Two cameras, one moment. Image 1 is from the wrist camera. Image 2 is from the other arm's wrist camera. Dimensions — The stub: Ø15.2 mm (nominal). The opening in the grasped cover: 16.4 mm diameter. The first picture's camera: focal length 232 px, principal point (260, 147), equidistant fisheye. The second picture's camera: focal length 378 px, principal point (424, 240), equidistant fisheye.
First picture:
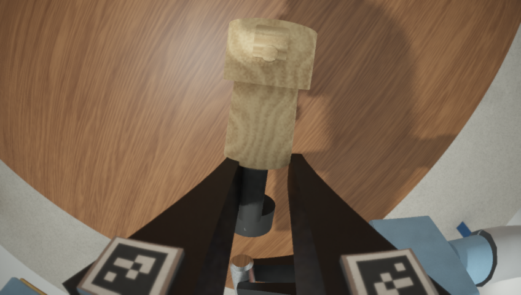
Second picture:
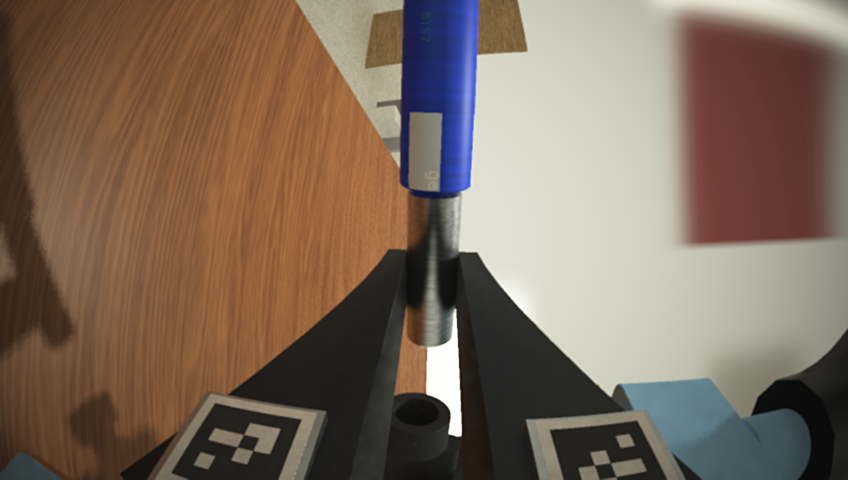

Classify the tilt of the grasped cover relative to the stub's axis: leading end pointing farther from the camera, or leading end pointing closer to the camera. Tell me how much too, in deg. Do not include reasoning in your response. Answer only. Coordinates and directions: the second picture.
9° farther
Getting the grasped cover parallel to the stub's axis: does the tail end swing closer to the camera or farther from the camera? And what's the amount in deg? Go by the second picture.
9° farther
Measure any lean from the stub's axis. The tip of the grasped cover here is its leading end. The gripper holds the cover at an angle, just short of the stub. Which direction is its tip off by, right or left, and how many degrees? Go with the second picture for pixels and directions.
Right, 3 degrees
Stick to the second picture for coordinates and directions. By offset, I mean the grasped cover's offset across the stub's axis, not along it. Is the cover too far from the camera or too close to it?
Too close to the camera, by 6.3 mm.
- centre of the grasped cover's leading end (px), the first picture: (249, 222)
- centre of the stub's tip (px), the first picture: (241, 260)
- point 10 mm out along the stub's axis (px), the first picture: (239, 249)
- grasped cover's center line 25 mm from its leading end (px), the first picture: (254, 183)
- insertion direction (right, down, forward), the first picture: [0.04, 0.94, 0.35]
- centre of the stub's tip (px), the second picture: (429, 338)
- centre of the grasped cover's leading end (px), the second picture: (416, 411)
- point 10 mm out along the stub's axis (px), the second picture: (428, 361)
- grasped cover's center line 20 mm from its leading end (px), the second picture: (412, 450)
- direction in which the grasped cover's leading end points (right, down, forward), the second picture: [0.08, -0.98, -0.21]
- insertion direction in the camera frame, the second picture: [0.03, -0.94, -0.35]
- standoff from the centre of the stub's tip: 28.7 mm
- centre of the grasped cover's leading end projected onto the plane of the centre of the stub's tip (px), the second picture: (417, 349)
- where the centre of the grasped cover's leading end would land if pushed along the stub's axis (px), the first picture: (252, 257)
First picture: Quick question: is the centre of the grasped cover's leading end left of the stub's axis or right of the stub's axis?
right
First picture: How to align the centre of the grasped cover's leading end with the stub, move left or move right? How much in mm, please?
7.0 mm left
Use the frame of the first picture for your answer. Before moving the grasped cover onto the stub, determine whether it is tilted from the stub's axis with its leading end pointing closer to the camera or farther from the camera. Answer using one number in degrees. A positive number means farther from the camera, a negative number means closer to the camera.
-1
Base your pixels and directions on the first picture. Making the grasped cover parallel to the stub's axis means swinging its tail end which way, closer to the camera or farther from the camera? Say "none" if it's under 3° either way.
none
